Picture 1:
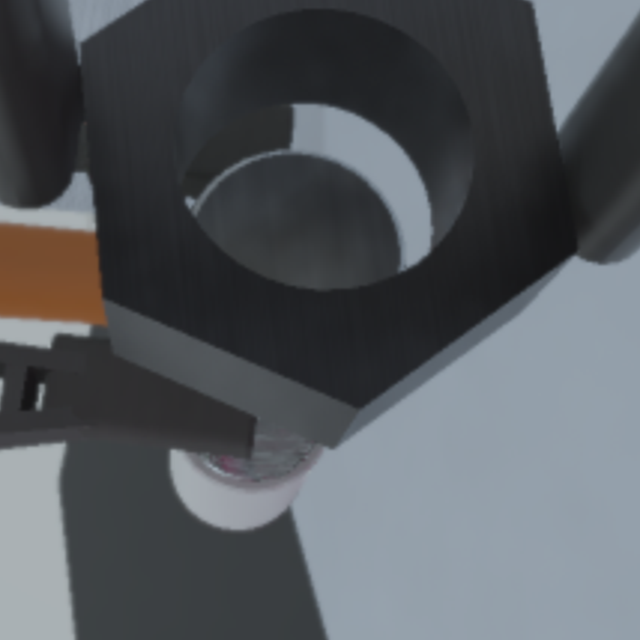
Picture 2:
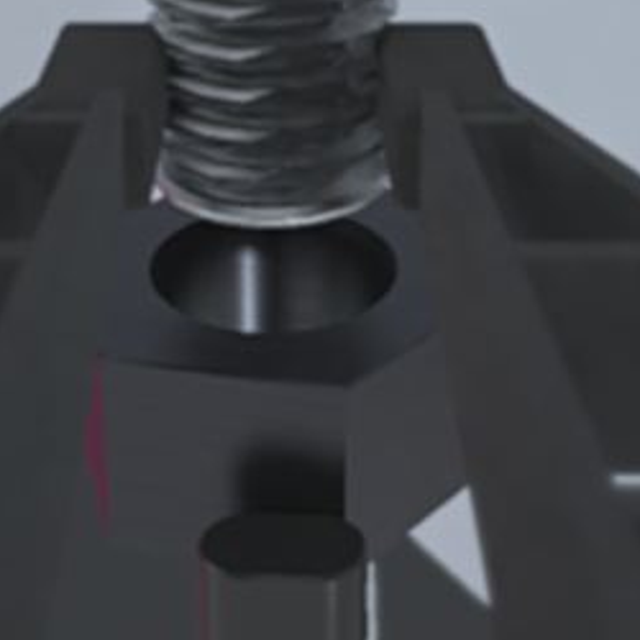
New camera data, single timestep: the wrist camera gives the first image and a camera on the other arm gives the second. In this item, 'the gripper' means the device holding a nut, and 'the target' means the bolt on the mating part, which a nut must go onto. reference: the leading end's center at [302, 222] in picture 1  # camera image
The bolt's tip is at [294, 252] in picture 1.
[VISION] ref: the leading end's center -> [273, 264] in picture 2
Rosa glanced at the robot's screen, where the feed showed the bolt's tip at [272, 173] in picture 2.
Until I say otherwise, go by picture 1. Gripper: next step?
It's lined up and straight, so guide it straight on.
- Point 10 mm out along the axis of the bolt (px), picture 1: [303, 222]
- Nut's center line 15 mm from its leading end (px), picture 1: [317, 168]
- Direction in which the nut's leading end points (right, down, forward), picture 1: [-0.01, 0.26, 0.97]
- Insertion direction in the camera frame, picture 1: [-0.01, 0.26, 0.97]
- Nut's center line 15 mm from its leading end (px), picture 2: [275, 394]
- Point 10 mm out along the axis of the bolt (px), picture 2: [273, 265]
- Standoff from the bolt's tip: 10 mm
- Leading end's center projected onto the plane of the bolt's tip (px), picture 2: [272, 173]
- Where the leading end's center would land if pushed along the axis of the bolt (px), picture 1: [294, 252]
